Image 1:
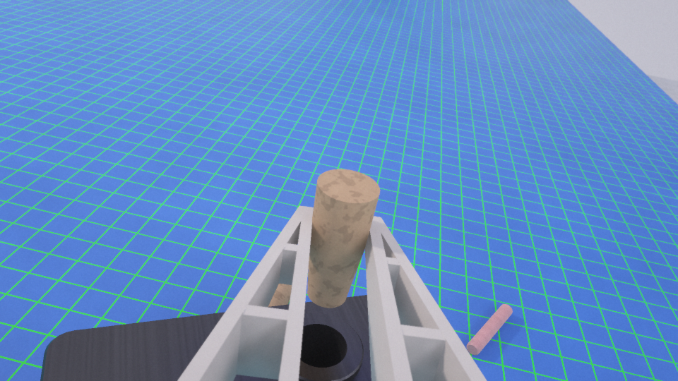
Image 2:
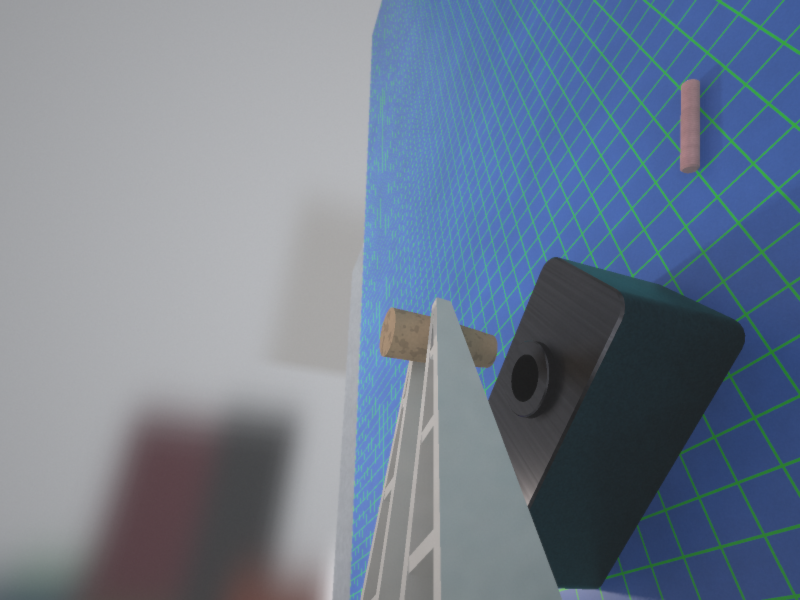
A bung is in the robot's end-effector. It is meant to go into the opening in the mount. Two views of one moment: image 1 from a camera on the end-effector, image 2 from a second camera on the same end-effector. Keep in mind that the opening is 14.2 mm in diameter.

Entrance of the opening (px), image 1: (319, 344)
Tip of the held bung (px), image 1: (326, 293)
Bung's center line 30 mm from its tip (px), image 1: (346, 196)
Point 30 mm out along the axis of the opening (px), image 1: (338, 252)
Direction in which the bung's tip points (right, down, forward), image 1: [-0.16, 0.84, 0.52]
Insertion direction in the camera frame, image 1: [-0.16, 0.84, 0.52]
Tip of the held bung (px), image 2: (489, 351)
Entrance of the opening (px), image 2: (524, 377)
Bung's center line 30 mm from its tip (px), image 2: (397, 333)
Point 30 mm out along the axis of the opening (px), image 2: (431, 361)
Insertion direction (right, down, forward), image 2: [0.94, 0.20, 0.27]
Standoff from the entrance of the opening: 9.7 mm
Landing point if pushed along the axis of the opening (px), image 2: (516, 356)
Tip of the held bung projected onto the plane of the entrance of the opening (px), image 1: (321, 320)
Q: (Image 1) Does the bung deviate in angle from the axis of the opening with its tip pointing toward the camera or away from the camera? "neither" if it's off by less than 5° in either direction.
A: neither
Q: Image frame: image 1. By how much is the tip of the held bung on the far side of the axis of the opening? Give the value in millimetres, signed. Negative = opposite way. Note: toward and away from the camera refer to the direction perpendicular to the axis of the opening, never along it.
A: +8.4
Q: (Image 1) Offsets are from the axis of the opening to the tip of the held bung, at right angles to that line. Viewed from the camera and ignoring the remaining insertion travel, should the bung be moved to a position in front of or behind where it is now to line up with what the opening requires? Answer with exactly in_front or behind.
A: in_front
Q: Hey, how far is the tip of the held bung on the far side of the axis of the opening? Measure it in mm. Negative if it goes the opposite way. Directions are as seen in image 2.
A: +5.9
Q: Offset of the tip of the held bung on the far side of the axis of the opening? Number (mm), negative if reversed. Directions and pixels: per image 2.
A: +5.9
